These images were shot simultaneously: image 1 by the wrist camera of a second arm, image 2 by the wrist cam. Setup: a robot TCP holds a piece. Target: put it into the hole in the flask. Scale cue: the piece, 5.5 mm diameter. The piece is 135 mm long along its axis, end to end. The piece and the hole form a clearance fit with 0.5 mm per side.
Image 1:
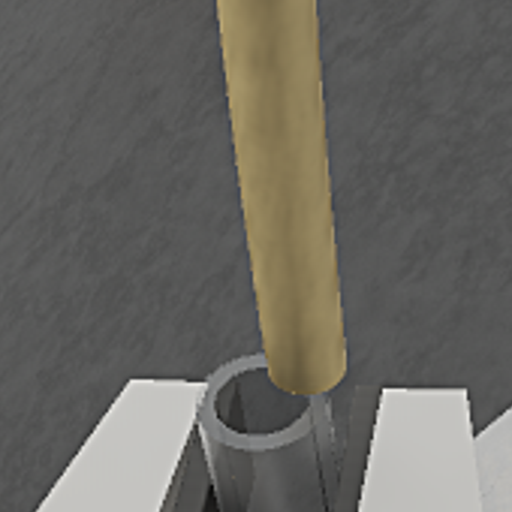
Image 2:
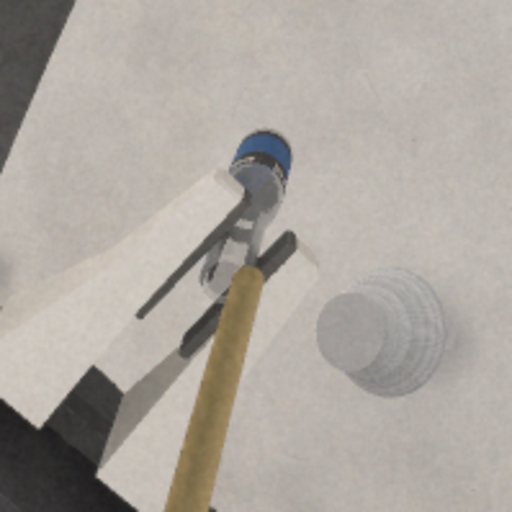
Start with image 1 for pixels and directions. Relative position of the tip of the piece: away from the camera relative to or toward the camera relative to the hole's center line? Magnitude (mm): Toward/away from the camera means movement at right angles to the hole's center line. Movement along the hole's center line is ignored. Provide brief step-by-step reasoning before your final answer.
Image 1: leading end at x=307, y=364, hole at x=261, y=400
Image 2: leading end at x=248, y=280, hole at x=225, y=279
Let g be the gap along the axis, d the offset away from image 1's camera, and s the offset to the right in image 1
s ≈ 3.5 mm
In image 1 it looks 1.9 mm out along the axis: 0.71 g + 0.7 d - 0.02 s = 1.9
In image 2 it looks -0.9 mm out along the axis: 0.36 g - 0.92 d + 0.18 s = -0.9
Solving: g = 0.8 mm, d = 2.0 mm
So: away, 2.0 mm
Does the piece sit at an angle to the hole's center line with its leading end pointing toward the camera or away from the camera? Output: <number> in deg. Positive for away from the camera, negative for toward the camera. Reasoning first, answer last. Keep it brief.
Leading end at x=307, y=364
20 mm back along its center line: x=280, y=140
If it were straight, that would be at x=273, y=123
The difference has a component of 16.1 px toward the camera
At about 9.46 px/mm, that's 16.1 / 9.46 = 1.7 mm
Its rear end leans asin(1.7 / 20) = 5° that way, so its leading end points away from the camera
So: 5
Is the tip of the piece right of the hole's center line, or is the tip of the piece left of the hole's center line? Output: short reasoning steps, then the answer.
Leading end at x=307, y=364, hole at x=261, y=400
Gap along the axis ≈ 0.7 mm
Pushed straight in, it lands at x=308, y=372
Its miss has a component of 50.9 px right
Scale that way ≈ 14.52 px/mm
Offset = 50.9 / 14.52 = 3.5 mm
So: right
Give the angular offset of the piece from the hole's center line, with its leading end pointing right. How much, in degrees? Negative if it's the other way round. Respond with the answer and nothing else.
-1
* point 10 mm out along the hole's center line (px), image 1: x=241, y=289
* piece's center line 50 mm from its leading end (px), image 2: x=206, y=431
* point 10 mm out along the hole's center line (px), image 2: x=219, y=299
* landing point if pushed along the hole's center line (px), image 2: x=248, y=278
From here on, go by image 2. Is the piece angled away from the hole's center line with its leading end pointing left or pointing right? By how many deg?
0°
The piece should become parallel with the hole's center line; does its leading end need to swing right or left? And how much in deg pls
0°
